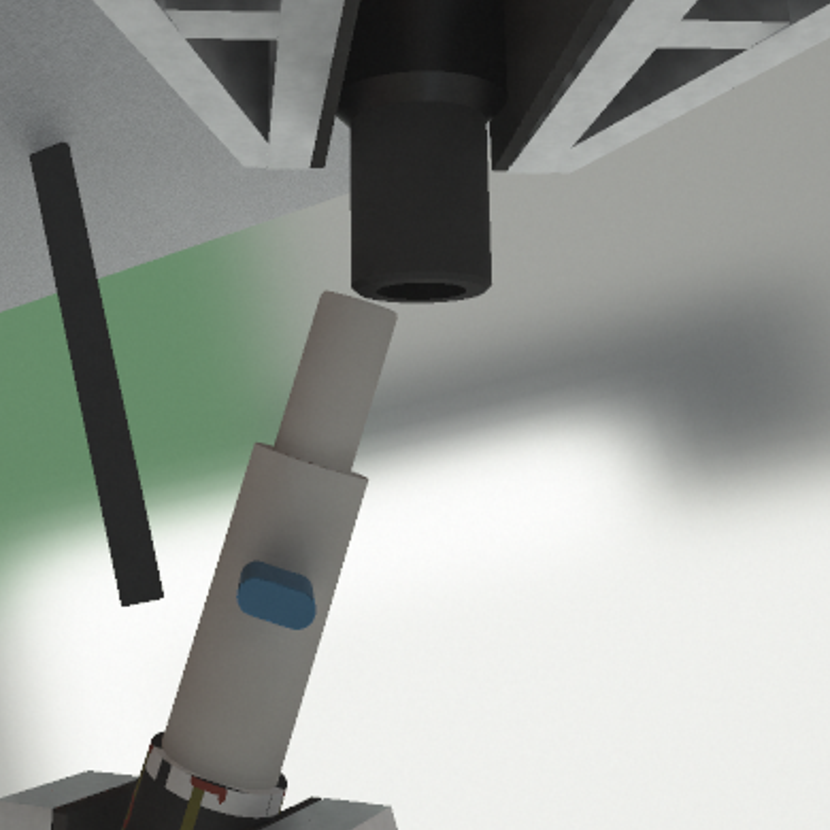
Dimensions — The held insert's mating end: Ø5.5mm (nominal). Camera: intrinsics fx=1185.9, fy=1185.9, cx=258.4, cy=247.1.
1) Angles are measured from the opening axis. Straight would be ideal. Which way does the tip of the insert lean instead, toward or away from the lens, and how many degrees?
Toward the lens, 5°
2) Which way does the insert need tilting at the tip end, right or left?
Left
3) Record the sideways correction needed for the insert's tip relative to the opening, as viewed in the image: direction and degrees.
Left, 18°
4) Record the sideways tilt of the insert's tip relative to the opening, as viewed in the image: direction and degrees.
Right, 18°
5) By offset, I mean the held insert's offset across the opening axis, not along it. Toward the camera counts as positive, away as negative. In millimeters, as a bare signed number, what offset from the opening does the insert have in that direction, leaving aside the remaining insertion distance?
1.3
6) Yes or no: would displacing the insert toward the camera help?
No
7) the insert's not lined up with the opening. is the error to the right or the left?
to the left
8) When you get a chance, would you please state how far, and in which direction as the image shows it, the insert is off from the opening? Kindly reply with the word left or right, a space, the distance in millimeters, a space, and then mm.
left 4.2 mm
